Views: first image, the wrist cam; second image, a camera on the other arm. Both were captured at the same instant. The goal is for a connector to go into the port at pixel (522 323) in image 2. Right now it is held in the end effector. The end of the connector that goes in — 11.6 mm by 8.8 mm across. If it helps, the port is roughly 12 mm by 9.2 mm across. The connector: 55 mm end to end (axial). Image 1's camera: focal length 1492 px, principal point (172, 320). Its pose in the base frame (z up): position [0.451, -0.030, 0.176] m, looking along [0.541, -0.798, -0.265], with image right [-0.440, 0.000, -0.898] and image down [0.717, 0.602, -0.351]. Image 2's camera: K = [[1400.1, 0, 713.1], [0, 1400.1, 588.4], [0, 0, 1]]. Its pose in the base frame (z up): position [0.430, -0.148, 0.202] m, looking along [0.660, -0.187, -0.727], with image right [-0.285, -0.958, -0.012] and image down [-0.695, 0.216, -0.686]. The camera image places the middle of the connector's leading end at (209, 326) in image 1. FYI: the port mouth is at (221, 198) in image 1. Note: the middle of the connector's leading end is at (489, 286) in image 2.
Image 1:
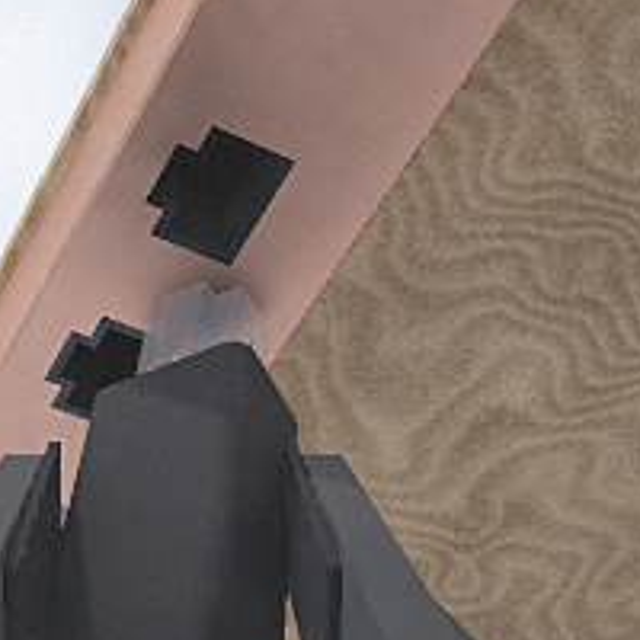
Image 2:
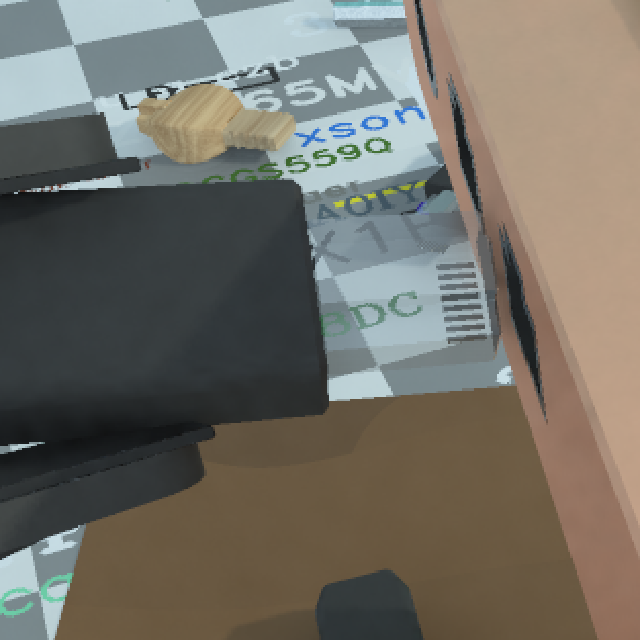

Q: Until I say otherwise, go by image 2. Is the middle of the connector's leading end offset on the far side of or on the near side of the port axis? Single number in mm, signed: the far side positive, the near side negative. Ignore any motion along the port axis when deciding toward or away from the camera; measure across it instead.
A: 15.4
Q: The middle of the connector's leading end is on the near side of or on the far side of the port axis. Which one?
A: Far side
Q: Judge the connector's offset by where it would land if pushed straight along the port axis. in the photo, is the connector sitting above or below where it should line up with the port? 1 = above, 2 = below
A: 1
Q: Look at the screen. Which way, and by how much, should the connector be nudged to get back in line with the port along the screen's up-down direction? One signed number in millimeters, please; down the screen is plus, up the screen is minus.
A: +3.4 mm
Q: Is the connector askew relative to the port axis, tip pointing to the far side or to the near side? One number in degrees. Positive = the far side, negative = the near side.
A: 3.7
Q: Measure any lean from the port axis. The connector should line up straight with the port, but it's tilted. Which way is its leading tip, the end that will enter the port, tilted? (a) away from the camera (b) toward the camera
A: a
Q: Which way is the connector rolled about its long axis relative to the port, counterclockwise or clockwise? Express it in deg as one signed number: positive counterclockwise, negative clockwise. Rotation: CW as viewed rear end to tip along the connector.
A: -35.4
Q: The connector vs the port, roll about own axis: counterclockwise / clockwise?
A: Clockwise
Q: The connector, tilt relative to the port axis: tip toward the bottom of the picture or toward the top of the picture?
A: Down
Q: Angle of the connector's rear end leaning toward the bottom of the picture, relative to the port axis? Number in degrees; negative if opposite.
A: -5.6
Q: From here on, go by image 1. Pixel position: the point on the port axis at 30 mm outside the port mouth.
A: (230, 386)
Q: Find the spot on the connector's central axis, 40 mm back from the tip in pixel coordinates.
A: (169, 588)
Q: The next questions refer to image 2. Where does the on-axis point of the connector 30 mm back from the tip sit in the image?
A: (130, 313)
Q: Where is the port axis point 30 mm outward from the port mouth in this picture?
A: (130, 394)
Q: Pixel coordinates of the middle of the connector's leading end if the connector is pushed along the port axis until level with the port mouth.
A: (498, 285)
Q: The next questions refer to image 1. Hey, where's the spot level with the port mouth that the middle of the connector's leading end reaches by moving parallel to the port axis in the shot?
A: (208, 321)
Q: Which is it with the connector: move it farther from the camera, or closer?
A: Move it closer to the camera, 15.7 mm.
